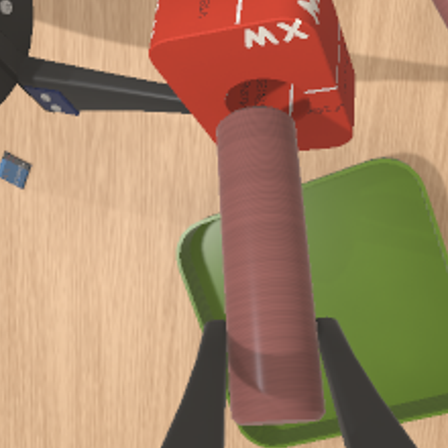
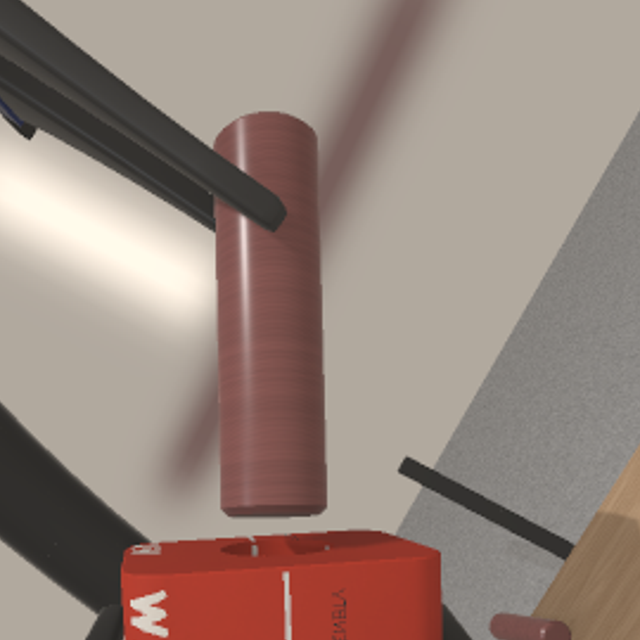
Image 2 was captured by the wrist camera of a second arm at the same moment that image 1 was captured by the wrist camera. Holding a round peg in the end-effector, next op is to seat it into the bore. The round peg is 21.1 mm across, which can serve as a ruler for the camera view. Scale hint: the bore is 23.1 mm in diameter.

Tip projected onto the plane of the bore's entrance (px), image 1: x=257, y=103
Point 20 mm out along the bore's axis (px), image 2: x=273, y=447
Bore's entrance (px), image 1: x=267, y=104
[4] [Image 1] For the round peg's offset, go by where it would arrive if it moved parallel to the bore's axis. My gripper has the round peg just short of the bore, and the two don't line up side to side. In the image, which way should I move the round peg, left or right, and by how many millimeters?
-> Right, 2.7 mm
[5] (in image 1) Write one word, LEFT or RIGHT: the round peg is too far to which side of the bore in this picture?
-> LEFT
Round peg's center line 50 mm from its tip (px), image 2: x=268, y=267
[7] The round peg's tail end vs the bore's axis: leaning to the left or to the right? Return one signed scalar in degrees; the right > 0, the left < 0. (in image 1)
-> 9
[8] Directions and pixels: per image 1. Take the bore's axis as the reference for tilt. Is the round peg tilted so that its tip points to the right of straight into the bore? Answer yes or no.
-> no
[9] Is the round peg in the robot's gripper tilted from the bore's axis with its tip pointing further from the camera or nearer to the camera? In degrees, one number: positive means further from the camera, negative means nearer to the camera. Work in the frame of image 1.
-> 1
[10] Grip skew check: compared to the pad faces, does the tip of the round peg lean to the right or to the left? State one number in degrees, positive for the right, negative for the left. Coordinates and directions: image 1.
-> -2
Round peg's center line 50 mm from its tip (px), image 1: x=269, y=307
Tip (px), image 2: x=274, y=515
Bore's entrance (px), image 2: x=277, y=547
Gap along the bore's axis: 6.7 mm
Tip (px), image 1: x=255, y=125
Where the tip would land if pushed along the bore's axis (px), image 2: x=275, y=549
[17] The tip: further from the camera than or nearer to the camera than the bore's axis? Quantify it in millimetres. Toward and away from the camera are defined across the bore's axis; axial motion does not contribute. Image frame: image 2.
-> Nearer, 2.6 mm
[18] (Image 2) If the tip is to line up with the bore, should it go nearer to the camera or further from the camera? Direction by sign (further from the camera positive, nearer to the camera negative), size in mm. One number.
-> 2.6
